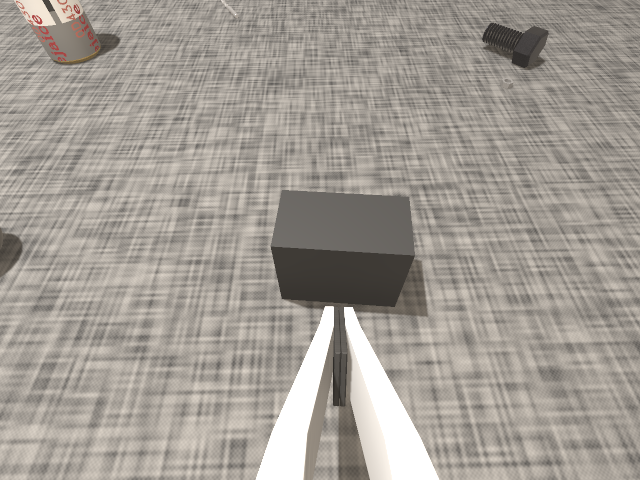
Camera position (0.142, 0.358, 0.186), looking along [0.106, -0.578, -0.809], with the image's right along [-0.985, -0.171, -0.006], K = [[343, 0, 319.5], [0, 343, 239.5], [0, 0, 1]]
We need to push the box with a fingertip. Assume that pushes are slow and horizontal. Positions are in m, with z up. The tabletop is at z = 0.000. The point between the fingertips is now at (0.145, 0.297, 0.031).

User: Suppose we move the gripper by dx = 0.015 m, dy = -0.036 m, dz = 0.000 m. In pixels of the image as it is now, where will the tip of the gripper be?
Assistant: (319, 261)

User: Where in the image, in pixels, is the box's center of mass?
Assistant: (341, 251)

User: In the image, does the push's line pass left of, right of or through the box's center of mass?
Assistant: Left of it

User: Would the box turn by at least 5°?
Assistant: Yes.
